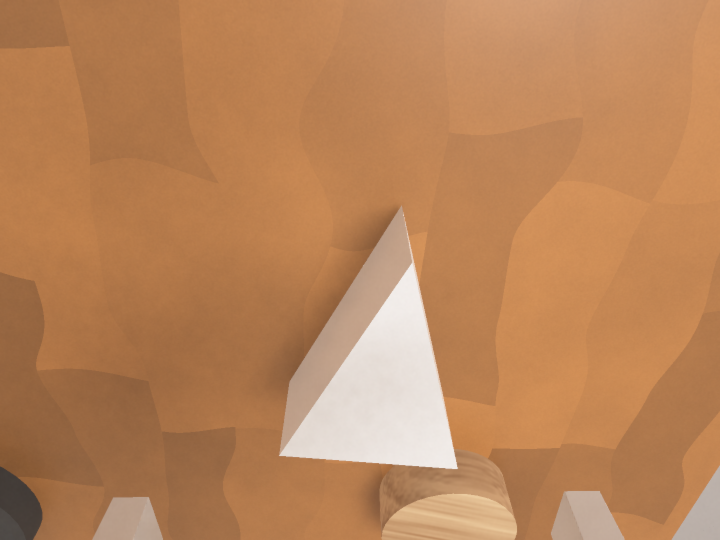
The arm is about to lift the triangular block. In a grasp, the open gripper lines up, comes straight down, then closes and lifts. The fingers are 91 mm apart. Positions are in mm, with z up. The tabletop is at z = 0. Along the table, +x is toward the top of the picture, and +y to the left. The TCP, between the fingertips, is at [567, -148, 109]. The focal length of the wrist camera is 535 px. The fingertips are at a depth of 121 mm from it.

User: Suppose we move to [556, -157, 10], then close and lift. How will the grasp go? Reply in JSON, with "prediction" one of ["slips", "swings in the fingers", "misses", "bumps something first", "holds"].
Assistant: {"prediction": "holds"}

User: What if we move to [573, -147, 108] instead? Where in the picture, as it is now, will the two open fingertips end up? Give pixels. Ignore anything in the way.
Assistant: [145, 501] and [554, 495]

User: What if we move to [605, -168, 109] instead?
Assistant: [219, 397] and [698, 391]

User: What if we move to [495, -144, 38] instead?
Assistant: [235, 464] and [456, 461]

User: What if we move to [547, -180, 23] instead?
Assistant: [319, 342] and [556, 339]

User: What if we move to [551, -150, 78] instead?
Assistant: [204, 456] and [516, 452]

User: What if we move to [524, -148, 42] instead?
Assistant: [234, 424] and [477, 421]

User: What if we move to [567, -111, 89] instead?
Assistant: [33, 449] and [387, 444]

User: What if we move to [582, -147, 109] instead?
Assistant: [133, 476] and [562, 471]
